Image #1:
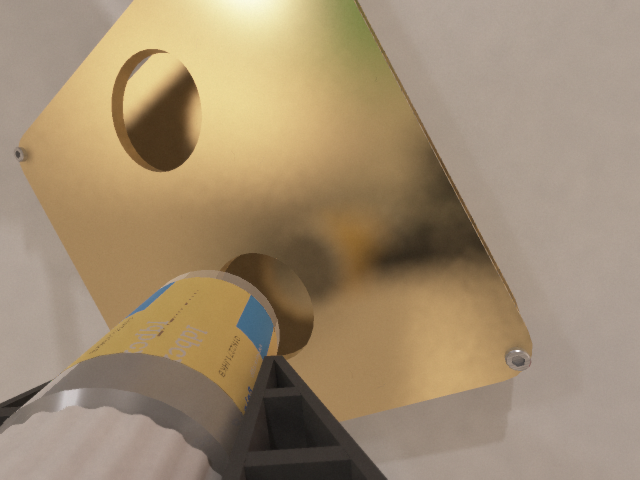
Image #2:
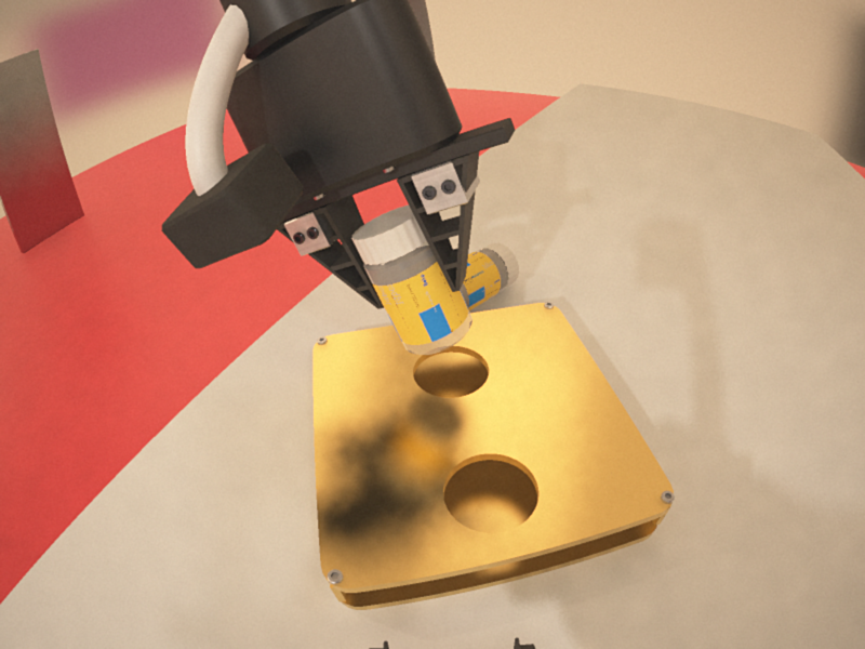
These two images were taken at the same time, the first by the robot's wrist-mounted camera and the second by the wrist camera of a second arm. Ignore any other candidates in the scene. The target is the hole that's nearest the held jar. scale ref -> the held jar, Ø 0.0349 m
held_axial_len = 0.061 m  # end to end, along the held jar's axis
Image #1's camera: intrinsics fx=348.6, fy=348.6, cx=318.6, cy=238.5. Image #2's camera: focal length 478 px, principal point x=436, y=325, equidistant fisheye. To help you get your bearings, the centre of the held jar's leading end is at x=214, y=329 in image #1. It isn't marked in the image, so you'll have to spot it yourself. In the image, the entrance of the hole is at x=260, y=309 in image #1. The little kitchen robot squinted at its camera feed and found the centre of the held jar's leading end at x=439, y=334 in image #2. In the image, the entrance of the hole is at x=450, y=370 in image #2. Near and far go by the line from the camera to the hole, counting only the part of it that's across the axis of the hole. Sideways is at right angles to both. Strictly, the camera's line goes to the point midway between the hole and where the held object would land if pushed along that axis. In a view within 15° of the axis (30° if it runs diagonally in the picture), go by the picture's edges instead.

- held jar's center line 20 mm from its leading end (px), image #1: x=186, y=376
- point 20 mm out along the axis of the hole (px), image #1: x=225, y=335
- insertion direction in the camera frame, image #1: [0.36, -0.21, 0.91]
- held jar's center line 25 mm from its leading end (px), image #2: x=418, y=290
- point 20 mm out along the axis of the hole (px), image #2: x=450, y=340
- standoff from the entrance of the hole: 28 mm
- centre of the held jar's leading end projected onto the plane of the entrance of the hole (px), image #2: x=441, y=377
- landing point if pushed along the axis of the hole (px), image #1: x=267, y=292
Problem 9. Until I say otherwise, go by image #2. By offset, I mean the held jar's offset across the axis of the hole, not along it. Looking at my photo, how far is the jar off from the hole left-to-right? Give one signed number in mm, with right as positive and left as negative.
-5 mm
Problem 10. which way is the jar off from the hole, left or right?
left
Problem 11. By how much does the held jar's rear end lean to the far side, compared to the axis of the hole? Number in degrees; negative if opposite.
+8
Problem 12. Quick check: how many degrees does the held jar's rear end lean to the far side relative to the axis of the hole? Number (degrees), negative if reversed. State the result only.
+8
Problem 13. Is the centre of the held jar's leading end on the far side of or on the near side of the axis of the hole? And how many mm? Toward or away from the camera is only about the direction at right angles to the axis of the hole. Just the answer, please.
5 mm to the near side
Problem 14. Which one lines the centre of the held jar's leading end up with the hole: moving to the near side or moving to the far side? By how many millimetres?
5 mm to the far side
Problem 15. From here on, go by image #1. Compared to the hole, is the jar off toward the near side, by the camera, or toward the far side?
Toward the near side, 6 mm.
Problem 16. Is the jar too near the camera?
Yes
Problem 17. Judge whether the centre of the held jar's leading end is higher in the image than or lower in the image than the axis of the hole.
higher
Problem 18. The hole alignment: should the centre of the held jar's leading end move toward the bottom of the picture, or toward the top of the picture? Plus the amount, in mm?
3 mm down
